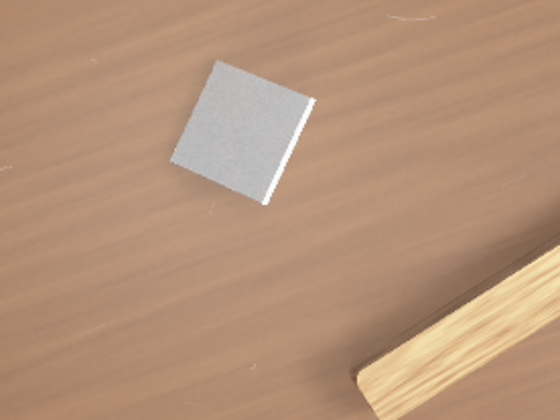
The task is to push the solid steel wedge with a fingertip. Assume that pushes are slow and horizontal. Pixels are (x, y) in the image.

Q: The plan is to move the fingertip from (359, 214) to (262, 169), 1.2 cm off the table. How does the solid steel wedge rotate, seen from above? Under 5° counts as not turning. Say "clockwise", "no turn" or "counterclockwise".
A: clockwise
